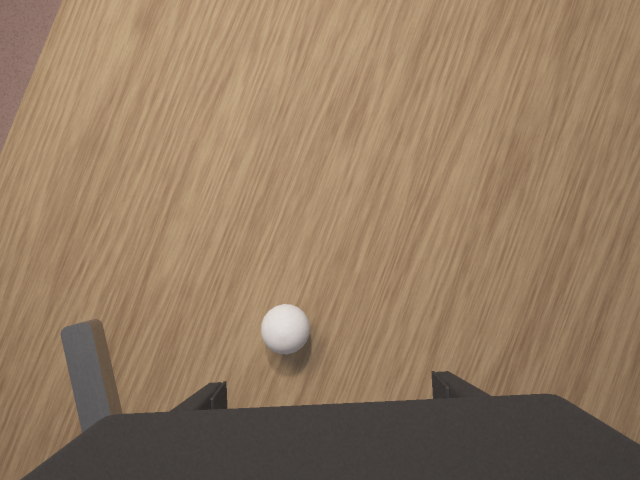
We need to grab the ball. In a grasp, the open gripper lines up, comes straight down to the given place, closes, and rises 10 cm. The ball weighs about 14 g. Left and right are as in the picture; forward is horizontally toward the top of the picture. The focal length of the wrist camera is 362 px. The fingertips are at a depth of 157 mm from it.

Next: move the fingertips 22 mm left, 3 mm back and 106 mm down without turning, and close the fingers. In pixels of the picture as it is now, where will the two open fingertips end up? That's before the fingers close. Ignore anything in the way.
(234, 340) and (356, 334)

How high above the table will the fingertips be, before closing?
21 mm

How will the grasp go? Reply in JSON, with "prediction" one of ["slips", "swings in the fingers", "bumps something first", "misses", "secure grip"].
{"prediction": "secure grip"}

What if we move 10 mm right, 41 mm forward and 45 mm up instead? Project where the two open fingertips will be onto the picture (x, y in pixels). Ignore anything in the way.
(223, 318) and (506, 304)

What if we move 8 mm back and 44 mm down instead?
(247, 377) and (408, 370)

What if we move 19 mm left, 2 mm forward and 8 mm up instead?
(177, 396) and (392, 385)

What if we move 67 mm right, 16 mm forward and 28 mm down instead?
(371, 340) and (545, 332)

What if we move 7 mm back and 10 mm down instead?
(232, 400) and (425, 391)

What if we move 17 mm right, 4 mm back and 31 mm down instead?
(275, 378) and (447, 370)
